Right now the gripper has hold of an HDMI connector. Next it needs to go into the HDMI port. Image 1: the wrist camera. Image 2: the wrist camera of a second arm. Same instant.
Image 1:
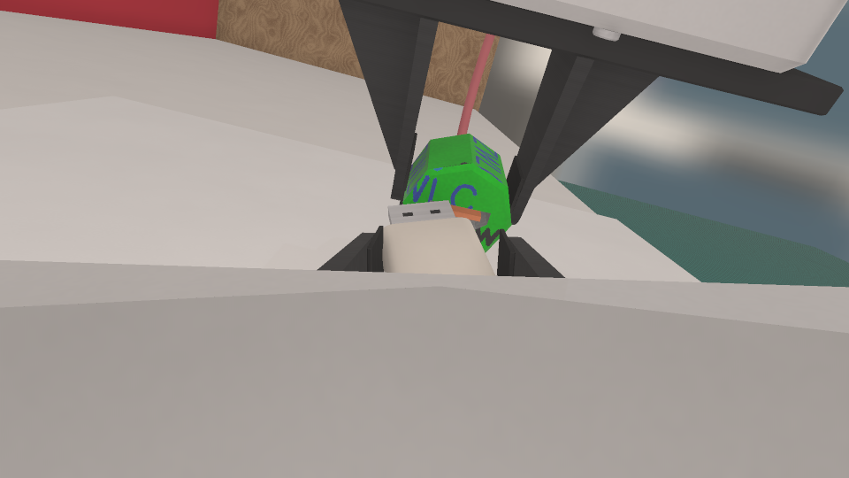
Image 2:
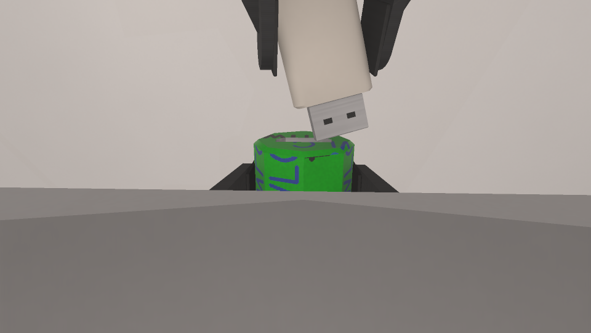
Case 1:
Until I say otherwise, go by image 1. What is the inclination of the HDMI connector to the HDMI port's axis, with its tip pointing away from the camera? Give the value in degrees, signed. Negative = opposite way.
-6
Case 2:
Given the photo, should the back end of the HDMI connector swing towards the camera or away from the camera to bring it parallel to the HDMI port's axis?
Towards
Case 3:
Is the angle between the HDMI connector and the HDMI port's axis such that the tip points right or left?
Left
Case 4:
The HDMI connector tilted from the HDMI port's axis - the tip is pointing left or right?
Left
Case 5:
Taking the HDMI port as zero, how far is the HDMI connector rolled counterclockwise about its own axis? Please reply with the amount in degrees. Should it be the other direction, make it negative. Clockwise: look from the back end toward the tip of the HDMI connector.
12
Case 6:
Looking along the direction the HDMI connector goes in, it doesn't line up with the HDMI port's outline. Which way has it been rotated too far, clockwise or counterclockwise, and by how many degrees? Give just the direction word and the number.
counterclockwise 12
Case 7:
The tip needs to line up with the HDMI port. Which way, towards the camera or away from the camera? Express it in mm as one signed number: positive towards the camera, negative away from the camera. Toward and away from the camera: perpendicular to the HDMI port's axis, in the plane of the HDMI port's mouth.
-2
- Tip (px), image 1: (418, 210)
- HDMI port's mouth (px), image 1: (457, 216)
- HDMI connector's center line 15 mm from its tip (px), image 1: (430, 251)
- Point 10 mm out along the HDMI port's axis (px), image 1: (458, 238)
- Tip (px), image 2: (340, 133)
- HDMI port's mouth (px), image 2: (303, 139)
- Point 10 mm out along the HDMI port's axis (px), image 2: (304, 101)
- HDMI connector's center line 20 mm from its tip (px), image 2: (323, 54)
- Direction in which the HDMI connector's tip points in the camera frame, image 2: [0.24, 0.94, 0.24]
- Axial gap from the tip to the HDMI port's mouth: 2 mm
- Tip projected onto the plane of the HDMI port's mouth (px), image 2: (340, 140)
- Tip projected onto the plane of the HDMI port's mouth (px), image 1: (418, 207)
